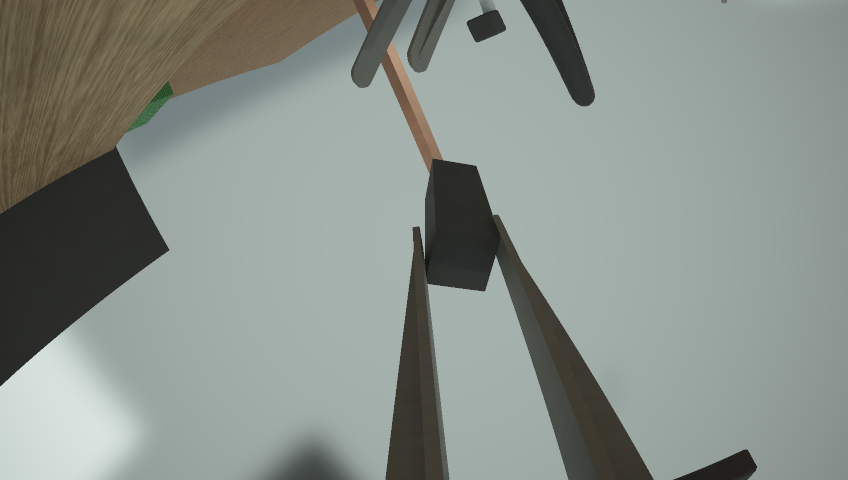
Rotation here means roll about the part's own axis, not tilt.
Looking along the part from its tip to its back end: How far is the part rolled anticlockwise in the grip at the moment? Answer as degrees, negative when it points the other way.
18
